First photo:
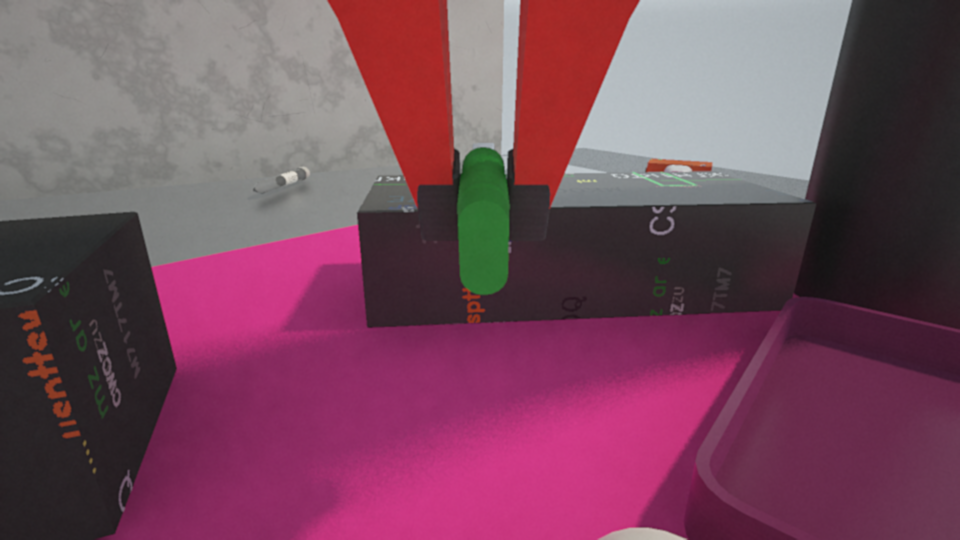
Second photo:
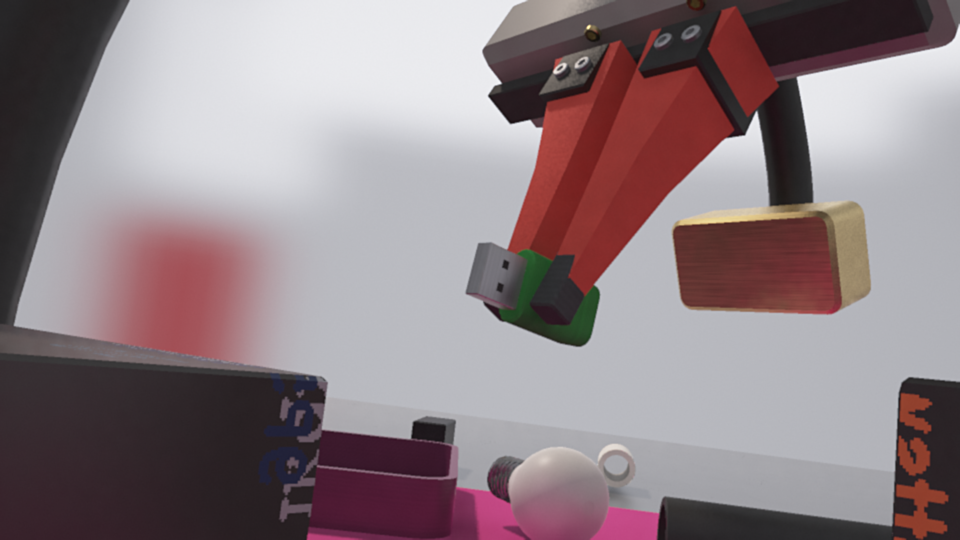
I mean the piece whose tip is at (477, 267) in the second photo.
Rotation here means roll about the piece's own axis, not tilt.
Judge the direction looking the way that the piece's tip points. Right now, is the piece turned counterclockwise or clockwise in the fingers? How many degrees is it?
Counterclockwise, 1 degree
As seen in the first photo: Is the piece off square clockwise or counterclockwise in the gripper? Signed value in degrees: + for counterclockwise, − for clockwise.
1
